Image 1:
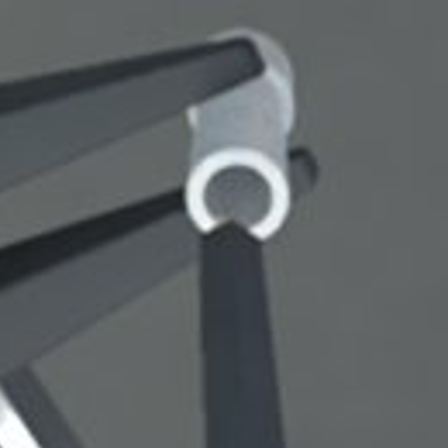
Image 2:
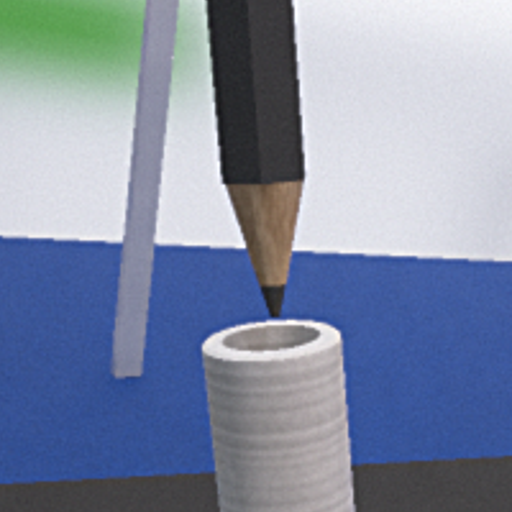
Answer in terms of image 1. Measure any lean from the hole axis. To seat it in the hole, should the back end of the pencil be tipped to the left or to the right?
left
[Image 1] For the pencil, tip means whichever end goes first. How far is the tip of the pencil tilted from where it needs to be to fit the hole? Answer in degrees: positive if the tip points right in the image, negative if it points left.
-2°
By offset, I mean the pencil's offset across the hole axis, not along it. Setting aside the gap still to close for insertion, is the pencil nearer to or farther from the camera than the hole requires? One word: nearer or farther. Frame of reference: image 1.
farther
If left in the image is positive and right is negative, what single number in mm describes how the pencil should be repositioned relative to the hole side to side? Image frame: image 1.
-1.5 mm
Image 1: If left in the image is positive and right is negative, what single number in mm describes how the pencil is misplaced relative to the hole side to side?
+1.5 mm
